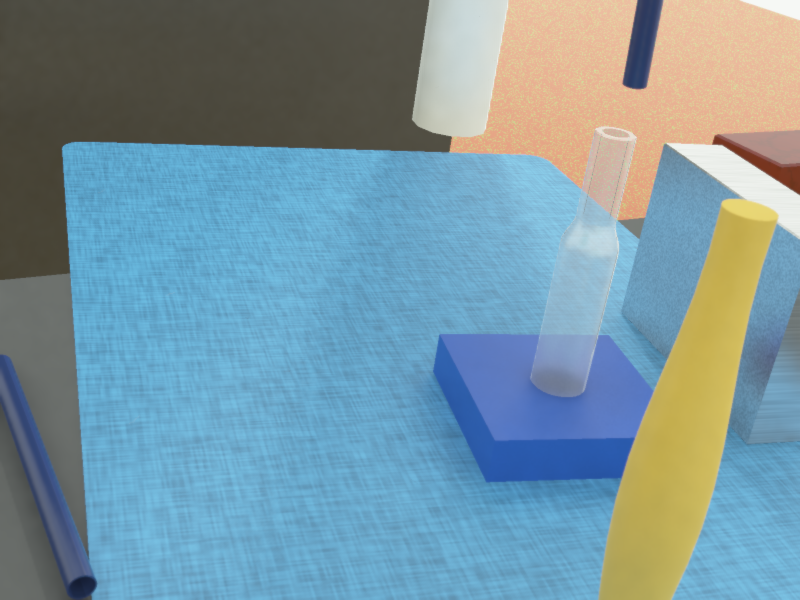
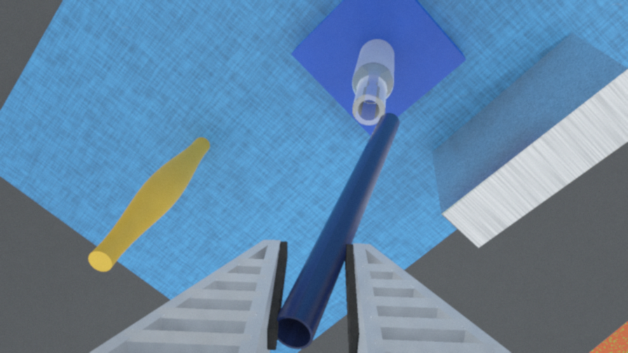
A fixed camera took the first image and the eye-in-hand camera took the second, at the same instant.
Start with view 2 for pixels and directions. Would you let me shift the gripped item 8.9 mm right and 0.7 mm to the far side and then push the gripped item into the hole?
No. That move goes the wrong way. Swing the gripped item's rear end 8° right, pivoting on its tip. Move the gripped item 8.9 mm left and 0.7 mm to the far side. Then guide it straight in.

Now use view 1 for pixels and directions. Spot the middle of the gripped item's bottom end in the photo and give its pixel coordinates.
(634, 84)

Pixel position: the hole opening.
(615, 133)

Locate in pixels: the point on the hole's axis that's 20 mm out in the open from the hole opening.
(629, 74)

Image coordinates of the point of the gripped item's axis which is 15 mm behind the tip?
(642, 41)

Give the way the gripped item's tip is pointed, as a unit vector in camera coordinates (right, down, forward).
[-0.06, 0.83, 0.55]

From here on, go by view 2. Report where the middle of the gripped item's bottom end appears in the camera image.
(389, 122)

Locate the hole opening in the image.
(368, 110)

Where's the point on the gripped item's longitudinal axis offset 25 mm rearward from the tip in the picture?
(378, 146)

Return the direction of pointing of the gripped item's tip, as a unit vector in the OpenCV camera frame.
[0.27, -0.44, 0.86]

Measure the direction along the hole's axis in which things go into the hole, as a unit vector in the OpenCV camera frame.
[0.14, -0.45, 0.88]

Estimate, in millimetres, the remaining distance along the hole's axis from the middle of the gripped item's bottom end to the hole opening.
15.0 mm

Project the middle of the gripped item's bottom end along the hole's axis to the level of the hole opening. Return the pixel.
(389, 110)

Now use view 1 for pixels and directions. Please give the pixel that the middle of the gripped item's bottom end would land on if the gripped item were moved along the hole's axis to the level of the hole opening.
(624, 127)

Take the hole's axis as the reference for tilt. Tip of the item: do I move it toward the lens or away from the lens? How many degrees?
Toward the lens, 8°

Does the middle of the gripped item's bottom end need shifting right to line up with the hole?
no

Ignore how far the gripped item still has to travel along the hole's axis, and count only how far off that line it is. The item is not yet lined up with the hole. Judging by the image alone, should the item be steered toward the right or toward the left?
Toward the left
